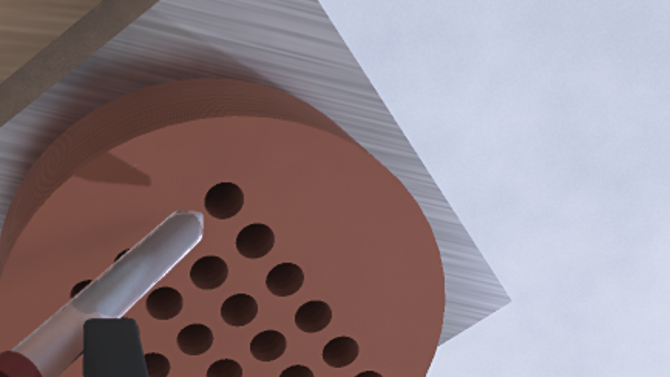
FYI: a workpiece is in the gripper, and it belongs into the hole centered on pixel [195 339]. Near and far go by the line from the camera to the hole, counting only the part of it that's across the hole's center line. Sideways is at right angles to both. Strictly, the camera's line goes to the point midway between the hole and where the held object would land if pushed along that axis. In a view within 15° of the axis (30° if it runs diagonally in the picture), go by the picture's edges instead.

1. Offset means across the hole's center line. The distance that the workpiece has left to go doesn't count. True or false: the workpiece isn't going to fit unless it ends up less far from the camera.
False

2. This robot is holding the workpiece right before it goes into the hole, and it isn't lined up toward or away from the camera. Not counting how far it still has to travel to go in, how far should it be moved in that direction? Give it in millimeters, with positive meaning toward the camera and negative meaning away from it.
-39 mm

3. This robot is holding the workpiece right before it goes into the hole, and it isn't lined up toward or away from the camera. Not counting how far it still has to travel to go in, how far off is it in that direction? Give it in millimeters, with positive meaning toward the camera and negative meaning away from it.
+39 mm

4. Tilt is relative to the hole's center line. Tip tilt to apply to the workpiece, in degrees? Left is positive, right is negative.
+32°

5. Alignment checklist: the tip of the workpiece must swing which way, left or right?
left

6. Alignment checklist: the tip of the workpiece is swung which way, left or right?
right
